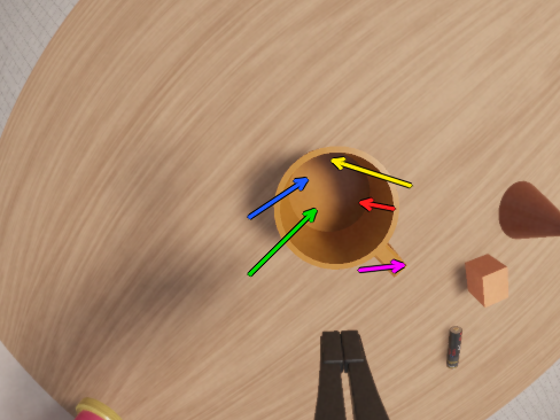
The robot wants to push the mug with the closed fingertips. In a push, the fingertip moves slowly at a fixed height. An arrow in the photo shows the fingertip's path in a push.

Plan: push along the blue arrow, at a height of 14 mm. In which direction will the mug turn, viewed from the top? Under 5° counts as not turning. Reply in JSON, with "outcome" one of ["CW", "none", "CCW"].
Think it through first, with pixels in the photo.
The push goes from (249, 217) to (305, 179).
In the photo, it goes mostly right.
The center of mass is at (338, 203). Projected to the push's height, it's at (336, 199).
The push's line passes above the center of mass.
Pushing right, above the center of mass, turns it clockwise.
Answer: {"outcome": "CW"}
